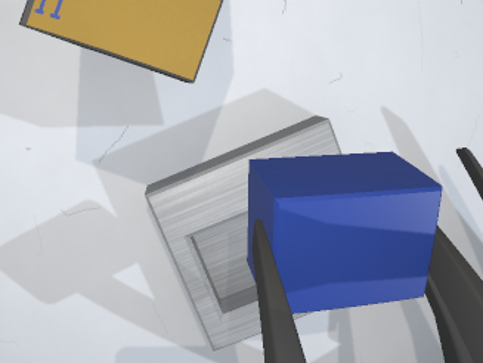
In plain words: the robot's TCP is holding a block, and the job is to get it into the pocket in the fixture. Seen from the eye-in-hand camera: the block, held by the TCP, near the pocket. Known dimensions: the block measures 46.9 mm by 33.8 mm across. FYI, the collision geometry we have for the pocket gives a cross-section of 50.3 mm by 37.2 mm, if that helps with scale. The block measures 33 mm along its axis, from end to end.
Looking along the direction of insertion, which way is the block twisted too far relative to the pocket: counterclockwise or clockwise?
clockwise
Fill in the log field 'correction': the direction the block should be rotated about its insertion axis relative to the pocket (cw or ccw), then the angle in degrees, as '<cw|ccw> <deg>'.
ccw 20
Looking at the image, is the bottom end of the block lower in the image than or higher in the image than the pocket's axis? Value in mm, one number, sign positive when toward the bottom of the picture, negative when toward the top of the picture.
-31.7
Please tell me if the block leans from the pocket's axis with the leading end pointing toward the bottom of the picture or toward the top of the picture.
Up
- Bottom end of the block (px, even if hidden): (320, 206)
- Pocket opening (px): (264, 255)
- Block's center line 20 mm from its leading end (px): (341, 233)
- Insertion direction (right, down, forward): [0.06, -0.18, 0.98]
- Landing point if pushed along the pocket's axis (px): (289, 179)
